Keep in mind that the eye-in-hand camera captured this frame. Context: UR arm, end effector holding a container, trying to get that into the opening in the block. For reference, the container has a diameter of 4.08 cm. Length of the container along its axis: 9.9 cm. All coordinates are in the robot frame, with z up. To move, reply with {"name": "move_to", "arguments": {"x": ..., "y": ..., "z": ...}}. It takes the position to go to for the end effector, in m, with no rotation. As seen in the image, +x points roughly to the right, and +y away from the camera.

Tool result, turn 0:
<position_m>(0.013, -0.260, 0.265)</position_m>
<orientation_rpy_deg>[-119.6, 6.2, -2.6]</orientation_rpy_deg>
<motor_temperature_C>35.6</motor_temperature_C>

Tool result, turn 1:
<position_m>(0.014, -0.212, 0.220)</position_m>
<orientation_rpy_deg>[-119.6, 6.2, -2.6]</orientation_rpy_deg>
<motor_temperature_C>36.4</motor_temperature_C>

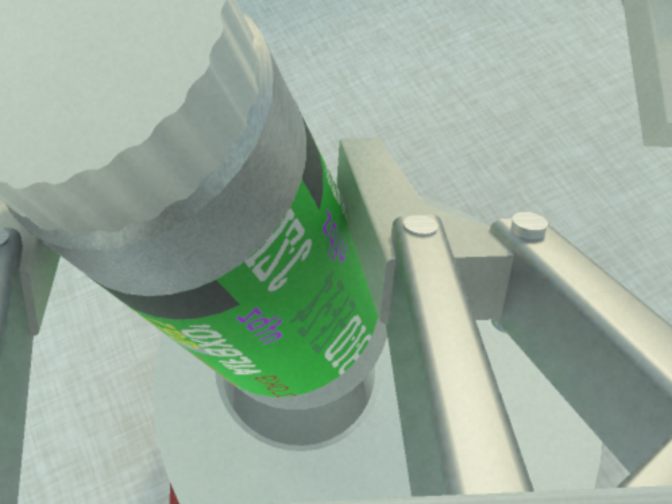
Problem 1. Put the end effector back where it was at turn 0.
{"name": "move_to", "arguments": {"x": 0.013, "y": -0.260, "z": 0.265}}
